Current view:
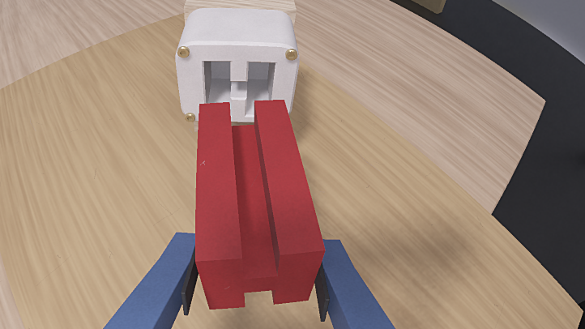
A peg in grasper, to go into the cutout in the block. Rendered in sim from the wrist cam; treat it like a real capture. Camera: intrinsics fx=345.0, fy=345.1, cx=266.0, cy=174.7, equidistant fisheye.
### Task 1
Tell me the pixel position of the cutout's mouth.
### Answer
[238, 90]
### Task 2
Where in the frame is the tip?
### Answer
[242, 134]
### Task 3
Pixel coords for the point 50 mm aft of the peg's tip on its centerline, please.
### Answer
[251, 216]
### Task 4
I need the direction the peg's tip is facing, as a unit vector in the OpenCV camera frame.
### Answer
[-0.12, -0.72, 0.68]
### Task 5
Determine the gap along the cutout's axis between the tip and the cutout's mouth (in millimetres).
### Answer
43 mm
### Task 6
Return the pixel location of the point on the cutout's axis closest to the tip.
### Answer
[236, 143]
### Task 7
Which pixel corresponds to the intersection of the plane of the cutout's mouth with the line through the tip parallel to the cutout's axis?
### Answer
[243, 81]
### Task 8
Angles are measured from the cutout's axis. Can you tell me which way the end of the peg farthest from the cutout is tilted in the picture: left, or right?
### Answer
Right
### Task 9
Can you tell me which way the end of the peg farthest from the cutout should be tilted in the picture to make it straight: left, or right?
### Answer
Left
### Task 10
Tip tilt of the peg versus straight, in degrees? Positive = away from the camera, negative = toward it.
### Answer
+6°
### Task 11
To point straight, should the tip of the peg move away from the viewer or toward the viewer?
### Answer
toward
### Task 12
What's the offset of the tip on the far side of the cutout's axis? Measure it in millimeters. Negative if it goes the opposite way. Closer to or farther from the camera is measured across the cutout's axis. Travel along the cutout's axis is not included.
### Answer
-7
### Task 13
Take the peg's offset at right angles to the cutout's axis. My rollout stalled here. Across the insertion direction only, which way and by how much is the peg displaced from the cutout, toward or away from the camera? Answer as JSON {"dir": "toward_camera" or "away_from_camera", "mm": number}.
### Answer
{"dir": "toward_camera", "mm": 7}
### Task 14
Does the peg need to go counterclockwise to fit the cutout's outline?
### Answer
No
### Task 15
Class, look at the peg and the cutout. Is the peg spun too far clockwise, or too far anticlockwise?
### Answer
anticlockwise
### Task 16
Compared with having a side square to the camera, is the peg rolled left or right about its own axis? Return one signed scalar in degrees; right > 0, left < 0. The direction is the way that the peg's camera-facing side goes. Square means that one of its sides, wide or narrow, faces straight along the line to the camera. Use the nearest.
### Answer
4
